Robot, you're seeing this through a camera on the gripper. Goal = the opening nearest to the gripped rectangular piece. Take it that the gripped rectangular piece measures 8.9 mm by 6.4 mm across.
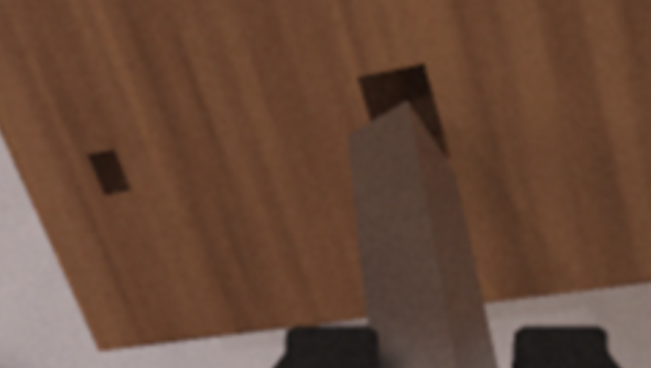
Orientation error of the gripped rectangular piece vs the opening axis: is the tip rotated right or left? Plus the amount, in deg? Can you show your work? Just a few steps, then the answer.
Tip at (401, 154)
20 mm back along its center line: (423, 282)
If it were straight, that would be at (330, 249)
The difference has a component of 87.2 px right
At about 12.04 px/mm, that's 87.2 / 12.04 = 7.2 mm
Its tail end leans asin(7.2 / 20) = 21° that way, so its tip points left
So: Left, 21 degrees

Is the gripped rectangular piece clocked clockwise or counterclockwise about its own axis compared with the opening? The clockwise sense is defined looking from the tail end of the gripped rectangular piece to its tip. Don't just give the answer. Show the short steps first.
Across its tip, its midline runs from (372, 171) to (431, 137)
Matched to the opening, that would run from (369, 165) to (435, 144)
So it's rolled about 13° counterclockwise
So: Counterclockwise

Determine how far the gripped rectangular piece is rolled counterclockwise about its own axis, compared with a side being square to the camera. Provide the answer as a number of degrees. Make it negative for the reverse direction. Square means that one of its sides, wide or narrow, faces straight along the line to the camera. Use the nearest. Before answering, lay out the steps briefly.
Across its tip, its midline runs from (372, 171) to (431, 137)
Square to the camera, that would run from (367, 160) to (436, 148)
So it's rolled about 22° counterclockwise
So: 22

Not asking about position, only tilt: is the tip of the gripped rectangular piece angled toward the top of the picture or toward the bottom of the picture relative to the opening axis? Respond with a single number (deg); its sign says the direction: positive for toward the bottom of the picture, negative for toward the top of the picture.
-8

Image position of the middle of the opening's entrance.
(404, 117)

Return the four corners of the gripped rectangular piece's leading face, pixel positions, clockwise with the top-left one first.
(346, 135), (407, 100), (455, 173), (396, 205)

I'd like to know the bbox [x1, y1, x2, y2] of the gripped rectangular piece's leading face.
[346, 100, 455, 205]

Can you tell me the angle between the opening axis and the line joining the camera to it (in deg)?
27 degrees

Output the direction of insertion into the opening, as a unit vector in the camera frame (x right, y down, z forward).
[0.27, -0.53, 0.80]

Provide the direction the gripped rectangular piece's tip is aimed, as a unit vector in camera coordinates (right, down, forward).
[-0.10, -0.66, 0.74]

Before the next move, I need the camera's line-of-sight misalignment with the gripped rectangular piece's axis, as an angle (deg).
31 degrees

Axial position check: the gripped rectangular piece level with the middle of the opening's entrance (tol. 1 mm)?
No

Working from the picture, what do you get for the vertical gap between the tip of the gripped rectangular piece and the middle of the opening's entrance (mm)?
9.2 mm

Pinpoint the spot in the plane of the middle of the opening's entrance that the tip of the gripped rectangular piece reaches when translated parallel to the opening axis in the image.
(428, 119)
